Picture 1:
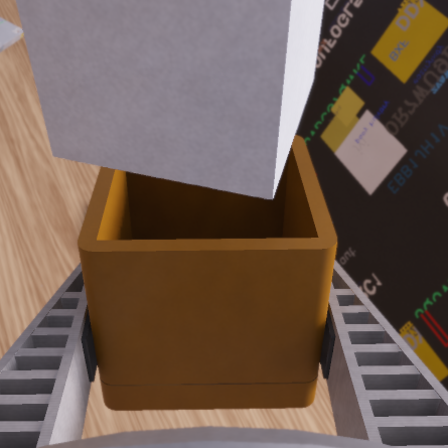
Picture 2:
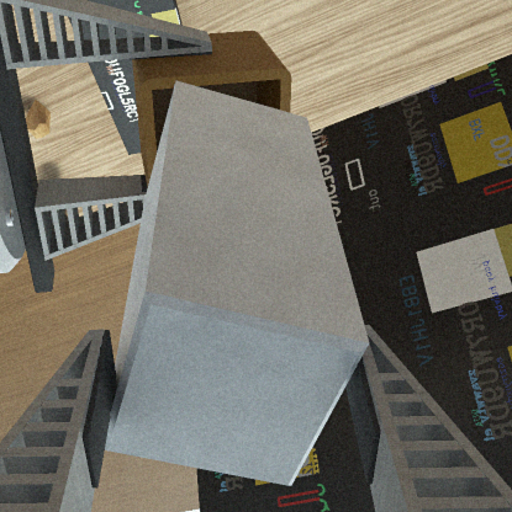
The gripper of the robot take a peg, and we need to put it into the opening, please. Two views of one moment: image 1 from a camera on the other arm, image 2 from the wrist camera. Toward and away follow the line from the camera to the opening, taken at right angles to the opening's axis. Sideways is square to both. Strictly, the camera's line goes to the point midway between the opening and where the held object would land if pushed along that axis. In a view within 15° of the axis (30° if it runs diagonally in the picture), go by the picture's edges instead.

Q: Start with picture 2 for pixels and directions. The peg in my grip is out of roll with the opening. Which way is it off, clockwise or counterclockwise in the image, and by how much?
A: Clockwise, by 18°.
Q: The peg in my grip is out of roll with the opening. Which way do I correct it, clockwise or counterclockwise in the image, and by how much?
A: Counterclockwise, by 18°.
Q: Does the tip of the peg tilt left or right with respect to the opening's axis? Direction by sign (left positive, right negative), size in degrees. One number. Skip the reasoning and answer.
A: -9
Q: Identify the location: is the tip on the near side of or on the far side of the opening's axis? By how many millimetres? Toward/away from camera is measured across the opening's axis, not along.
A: Near side, 2 mm
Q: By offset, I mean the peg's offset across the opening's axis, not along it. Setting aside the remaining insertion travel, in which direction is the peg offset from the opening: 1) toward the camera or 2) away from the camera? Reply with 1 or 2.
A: 1
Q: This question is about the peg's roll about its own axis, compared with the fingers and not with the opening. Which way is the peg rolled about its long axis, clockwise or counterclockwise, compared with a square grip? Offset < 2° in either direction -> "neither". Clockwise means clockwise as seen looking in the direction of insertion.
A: Clockwise
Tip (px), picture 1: (194, 121)
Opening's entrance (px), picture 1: (207, 183)
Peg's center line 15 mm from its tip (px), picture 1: (192, 37)
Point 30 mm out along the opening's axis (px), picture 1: (205, 14)
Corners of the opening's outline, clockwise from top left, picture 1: (122, 141), (290, 140), (318, 237), (96, 240)
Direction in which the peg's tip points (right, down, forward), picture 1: [0.00, 0.73, 0.68]
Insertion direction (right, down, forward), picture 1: [0.00, 0.84, 0.55]
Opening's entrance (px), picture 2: (218, 145)
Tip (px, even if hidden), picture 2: (223, 157)
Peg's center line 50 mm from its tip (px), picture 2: (224, 262)
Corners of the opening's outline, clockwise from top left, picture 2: (151, 89), (280, 79), (277, 194), (161, 206)
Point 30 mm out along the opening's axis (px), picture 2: (239, 194)
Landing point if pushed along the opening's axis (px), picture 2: (215, 138)
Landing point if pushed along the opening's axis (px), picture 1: (196, 185)
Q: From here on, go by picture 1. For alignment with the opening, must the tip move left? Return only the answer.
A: No
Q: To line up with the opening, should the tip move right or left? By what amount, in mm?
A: Right, 2 mm
